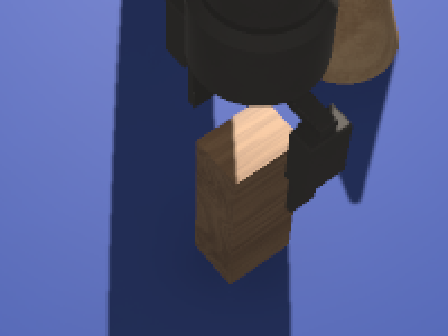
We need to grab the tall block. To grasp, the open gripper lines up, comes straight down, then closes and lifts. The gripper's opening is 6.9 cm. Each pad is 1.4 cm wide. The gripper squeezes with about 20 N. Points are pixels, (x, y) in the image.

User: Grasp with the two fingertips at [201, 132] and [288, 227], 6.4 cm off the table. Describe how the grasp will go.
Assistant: It's held firmly, and lifts cleanly.
